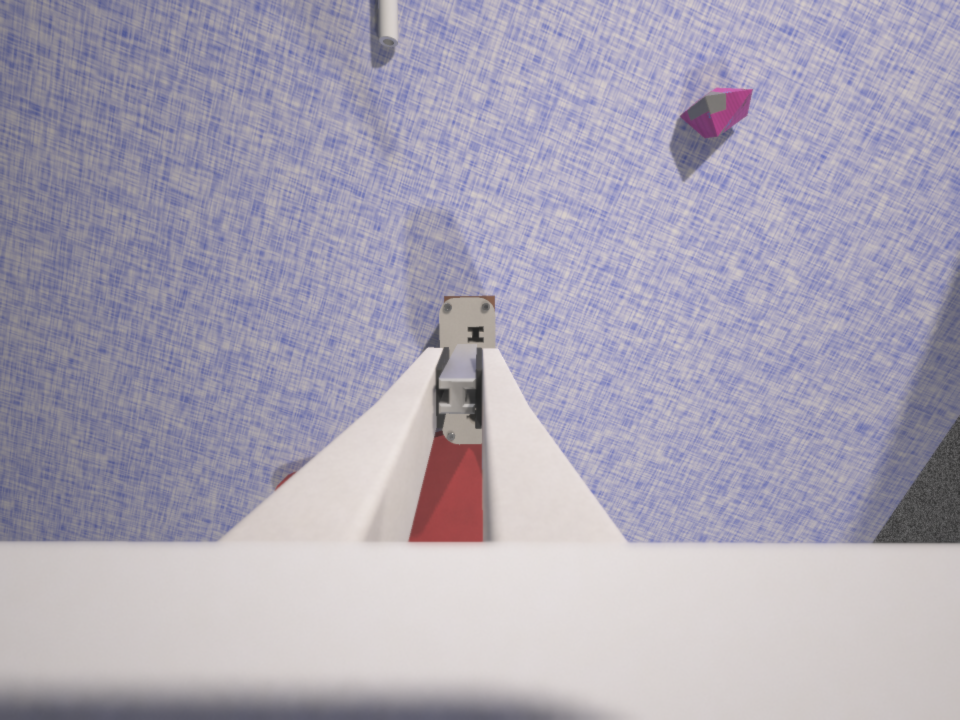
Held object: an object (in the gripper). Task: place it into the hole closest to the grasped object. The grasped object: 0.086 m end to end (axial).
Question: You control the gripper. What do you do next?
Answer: Move the object 3 mm right and 5 mm up in the image. Then guide it straight in.
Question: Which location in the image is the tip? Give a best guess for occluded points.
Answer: [467, 353]
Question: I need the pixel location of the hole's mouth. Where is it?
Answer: [475, 334]
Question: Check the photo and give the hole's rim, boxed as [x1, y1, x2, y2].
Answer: [467, 326, 483, 342]
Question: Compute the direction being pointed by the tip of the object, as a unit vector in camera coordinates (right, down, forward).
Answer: [-0.02, -0.15, 0.99]
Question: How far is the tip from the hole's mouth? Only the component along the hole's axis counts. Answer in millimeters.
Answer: Hard to tell when looking along the axis: roughly 43 to 67 mm. A look from the side would settle it.
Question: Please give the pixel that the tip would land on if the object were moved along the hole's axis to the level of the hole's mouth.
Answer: [469, 342]
